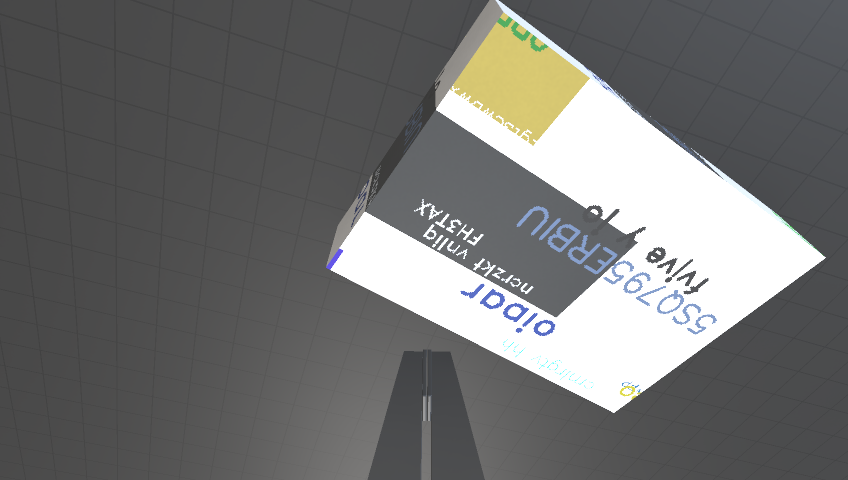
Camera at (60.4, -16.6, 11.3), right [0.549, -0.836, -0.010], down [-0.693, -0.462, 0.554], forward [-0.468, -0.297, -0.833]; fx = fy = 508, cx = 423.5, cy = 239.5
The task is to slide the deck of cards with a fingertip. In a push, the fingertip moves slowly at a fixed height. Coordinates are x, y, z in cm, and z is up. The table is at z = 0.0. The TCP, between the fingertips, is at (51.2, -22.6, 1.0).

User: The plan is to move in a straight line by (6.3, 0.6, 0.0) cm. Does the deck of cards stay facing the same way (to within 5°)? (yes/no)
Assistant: no

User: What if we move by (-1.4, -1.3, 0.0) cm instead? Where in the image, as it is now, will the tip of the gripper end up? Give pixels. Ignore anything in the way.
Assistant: (437, 403)
